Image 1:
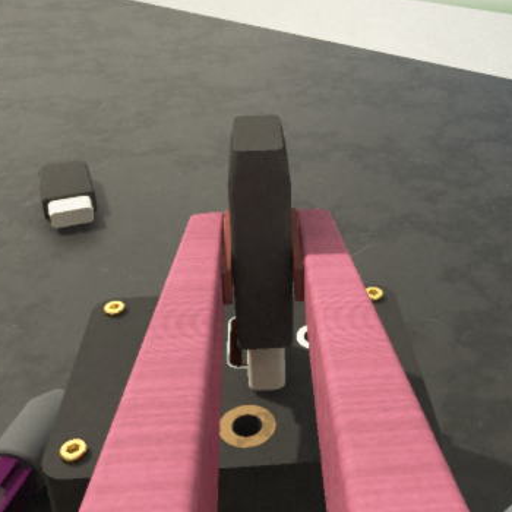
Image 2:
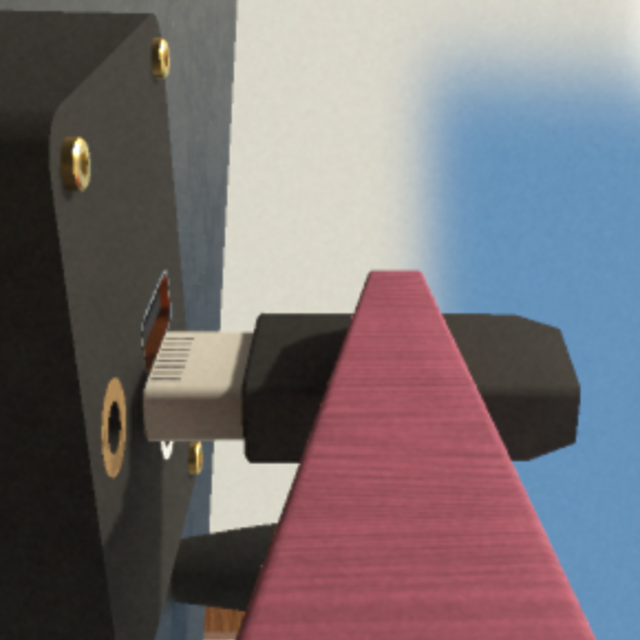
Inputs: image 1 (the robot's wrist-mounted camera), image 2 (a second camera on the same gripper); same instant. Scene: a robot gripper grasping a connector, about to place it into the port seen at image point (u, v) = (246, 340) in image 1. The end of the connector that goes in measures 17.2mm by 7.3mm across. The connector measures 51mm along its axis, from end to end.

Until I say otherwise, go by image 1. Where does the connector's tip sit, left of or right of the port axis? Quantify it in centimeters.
Right, 0.39 cm
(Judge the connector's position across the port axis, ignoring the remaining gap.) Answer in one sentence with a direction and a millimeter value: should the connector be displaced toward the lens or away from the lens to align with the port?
It should be displaced 9.2 mm away from the lens.
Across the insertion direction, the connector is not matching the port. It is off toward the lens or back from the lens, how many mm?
Toward the lens, 9.2 mm.
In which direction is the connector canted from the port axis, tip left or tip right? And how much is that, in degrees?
0 deg
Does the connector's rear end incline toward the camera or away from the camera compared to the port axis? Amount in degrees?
0 deg
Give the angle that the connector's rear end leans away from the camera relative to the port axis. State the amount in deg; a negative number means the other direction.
0
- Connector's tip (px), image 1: (266, 362)
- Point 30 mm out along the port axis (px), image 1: (239, 220)
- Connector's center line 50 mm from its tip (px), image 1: (257, 138)
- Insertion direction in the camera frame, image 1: [0.01, 0.90, 0.44]
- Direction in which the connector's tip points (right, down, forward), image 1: [0.01, 0.90, 0.44]
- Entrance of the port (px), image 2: (157, 321)
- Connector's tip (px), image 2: (156, 384)
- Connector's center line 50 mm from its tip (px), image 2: (557, 383)
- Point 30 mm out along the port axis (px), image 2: (389, 321)
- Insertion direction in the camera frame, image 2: [-1.00, 0.00, -0.09]
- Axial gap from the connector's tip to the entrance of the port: 0.12 cm
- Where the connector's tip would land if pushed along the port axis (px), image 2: (146, 384)
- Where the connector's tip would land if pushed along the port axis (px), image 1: (266, 366)
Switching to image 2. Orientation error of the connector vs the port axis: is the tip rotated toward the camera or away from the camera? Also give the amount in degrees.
0 deg
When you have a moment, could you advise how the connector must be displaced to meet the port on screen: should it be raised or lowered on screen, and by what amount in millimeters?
Raised, 7.9 mm
